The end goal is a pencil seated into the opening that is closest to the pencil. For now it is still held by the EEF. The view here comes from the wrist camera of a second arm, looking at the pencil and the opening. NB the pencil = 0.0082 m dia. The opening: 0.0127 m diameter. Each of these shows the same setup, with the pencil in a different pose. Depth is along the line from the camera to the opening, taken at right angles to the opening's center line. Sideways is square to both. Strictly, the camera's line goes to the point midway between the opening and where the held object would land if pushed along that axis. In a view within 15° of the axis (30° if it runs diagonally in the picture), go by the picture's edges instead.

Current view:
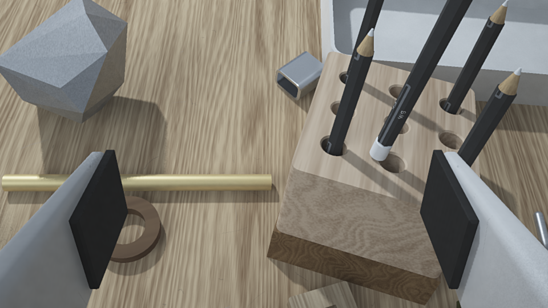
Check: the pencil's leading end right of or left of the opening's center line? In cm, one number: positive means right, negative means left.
-0.79

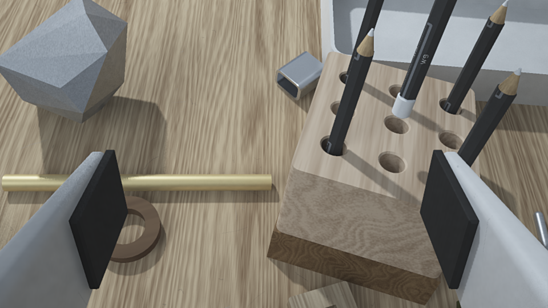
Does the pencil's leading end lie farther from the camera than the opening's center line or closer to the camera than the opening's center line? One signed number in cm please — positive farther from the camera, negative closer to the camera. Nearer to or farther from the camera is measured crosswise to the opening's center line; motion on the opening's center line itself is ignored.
0.56
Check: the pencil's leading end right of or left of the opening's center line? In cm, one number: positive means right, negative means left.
-0.59

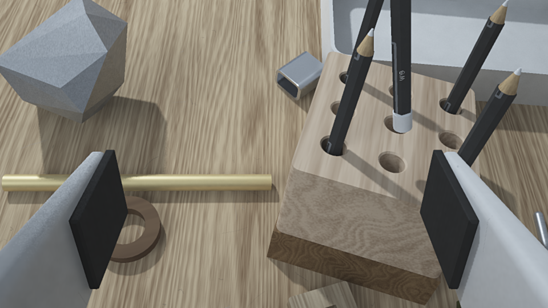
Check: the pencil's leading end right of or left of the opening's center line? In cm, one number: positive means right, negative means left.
-0.23

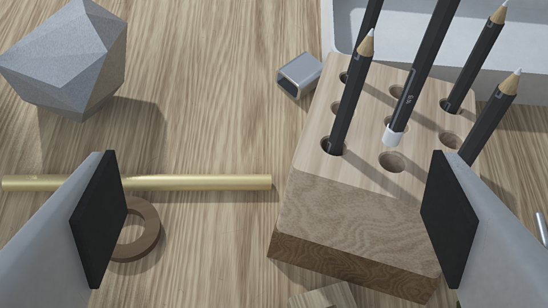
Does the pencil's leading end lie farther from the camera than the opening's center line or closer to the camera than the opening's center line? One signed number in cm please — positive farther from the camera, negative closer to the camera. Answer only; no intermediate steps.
0.62
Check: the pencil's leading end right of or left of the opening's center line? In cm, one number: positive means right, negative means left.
-0.50

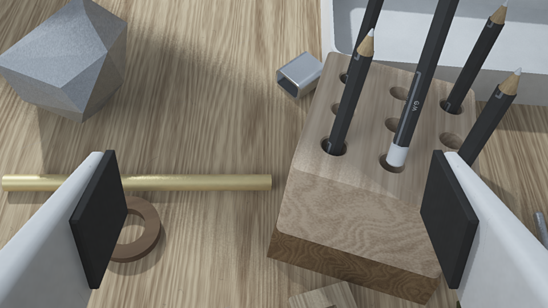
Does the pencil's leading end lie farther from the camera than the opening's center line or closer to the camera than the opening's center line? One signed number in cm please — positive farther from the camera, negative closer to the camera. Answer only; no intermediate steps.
-0.31

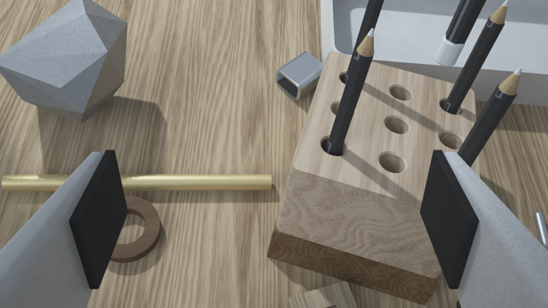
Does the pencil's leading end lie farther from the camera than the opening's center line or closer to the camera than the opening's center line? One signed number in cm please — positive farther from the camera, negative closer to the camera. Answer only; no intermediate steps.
-0.12
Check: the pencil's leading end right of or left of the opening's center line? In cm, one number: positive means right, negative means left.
0.16

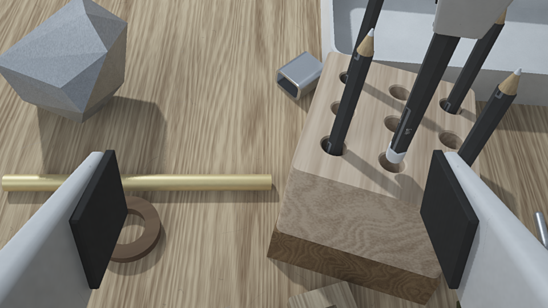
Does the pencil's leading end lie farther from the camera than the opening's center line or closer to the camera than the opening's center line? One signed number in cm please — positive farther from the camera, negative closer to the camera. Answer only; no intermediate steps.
-0.48
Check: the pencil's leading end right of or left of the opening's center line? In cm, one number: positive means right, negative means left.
-0.04

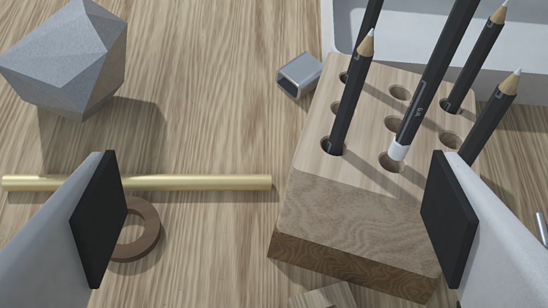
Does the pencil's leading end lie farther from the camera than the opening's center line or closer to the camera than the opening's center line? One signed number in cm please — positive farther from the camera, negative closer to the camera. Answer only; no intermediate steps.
0.00
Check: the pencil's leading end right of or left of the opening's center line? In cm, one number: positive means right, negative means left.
0.00
